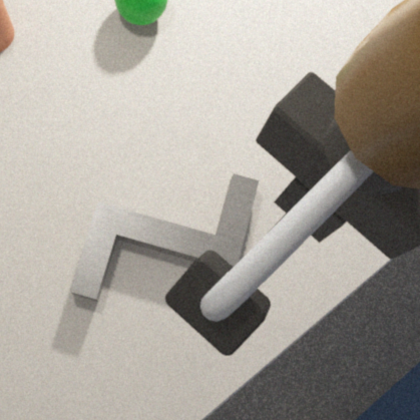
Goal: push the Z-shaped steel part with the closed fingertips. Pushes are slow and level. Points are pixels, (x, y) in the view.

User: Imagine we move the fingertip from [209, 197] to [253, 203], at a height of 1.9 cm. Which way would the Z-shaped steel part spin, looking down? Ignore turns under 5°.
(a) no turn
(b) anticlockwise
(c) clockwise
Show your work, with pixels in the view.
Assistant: In the view, it goes mostly right.
The center of mass is at [166, 237].
The push's line passes above the center of mass.
Pushing right, above the center of mass, turns it clockwise.
Answer: c
